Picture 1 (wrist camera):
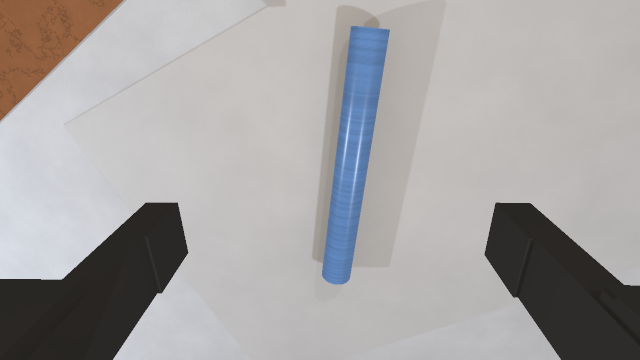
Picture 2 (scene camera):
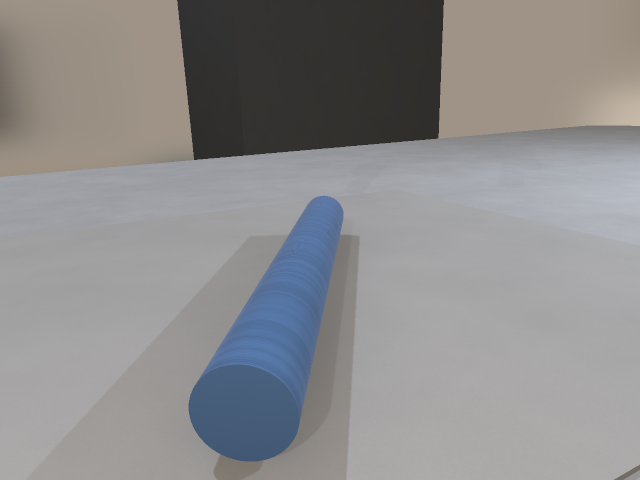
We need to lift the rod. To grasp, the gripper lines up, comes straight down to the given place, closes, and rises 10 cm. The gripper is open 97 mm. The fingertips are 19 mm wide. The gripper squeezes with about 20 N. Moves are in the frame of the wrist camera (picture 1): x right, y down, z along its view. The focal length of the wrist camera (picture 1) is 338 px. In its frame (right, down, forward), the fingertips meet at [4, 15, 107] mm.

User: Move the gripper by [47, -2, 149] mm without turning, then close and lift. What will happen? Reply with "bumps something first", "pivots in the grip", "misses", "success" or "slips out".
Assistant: success

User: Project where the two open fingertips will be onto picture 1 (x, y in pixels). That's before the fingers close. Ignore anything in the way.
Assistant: [324, 197] and [452, 197]
